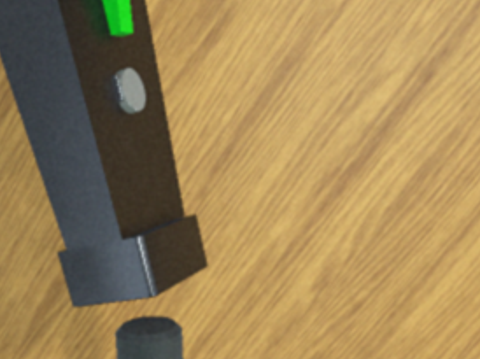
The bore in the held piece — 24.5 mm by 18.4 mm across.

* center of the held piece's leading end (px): (143, 286)
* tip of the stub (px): (148, 324)
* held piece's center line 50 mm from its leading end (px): (94, 97)
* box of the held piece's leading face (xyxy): [69, 265, 210, 308]
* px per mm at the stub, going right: 3.9
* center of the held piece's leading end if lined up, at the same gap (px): (147, 298)
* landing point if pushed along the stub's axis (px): (144, 310)
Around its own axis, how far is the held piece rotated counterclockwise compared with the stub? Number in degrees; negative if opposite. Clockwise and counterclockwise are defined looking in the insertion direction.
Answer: -25.6
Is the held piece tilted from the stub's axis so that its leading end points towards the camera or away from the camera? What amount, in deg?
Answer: towards, 1.3 degrees
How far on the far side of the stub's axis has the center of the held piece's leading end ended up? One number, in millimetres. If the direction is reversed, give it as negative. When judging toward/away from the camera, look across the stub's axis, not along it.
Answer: 17
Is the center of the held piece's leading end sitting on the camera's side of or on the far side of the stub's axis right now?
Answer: far side
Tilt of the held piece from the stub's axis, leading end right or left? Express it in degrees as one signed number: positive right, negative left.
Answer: 11.1
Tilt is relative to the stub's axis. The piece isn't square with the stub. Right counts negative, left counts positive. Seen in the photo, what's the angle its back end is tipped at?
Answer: 11.1°
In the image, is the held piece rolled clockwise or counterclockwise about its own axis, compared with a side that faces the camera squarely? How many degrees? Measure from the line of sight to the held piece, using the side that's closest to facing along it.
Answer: clockwise, 32.9 degrees
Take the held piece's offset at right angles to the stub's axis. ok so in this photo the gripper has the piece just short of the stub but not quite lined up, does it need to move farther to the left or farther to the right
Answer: farther to the right
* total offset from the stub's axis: 17 mm
